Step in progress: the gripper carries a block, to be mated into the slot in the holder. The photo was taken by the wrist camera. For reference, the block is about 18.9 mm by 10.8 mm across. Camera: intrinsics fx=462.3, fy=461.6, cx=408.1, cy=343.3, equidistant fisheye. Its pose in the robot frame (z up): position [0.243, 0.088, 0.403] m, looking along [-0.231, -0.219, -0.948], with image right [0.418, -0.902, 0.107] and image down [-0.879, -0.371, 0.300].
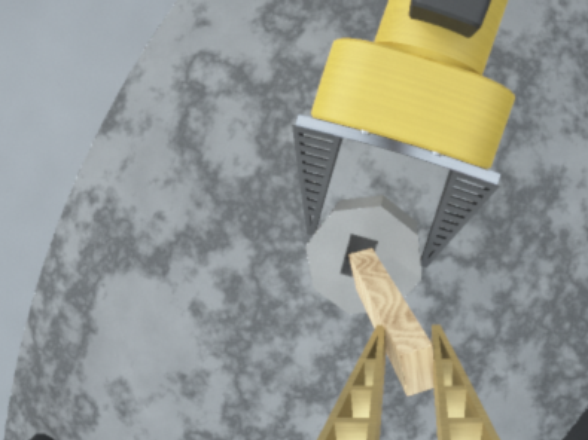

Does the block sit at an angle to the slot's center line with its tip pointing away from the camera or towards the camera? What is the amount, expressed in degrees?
Towards, 1 deg

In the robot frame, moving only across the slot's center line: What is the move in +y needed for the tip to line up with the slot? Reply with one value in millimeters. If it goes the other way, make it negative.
3.6

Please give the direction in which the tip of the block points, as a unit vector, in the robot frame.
[0.20, 0.33, -0.92]

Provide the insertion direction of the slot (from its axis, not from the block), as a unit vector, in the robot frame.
[0.25, 0.00, -0.97]

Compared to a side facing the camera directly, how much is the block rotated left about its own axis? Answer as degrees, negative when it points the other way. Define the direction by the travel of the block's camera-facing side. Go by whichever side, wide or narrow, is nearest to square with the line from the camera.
-15

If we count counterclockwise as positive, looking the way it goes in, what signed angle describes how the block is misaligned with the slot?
26°

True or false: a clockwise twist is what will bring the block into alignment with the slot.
True

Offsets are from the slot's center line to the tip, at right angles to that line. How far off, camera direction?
1.5 mm too close to the camera.

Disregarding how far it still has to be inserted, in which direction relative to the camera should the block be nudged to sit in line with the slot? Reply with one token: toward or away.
away

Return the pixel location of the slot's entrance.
[358, 257]

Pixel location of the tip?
[364, 269]

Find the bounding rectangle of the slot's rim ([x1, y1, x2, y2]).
[339, 233, 378, 281]

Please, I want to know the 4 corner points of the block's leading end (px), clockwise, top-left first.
[348, 254], [372, 248], [378, 283], [356, 289]

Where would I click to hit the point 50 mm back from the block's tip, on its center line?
[396, 329]

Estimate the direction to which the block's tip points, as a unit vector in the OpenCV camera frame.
[-0.32, -0.58, 0.75]

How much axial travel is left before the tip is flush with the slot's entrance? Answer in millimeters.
16.5 mm

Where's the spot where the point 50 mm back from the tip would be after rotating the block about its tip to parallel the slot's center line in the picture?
[352, 319]

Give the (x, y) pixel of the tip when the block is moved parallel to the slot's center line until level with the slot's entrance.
[367, 256]
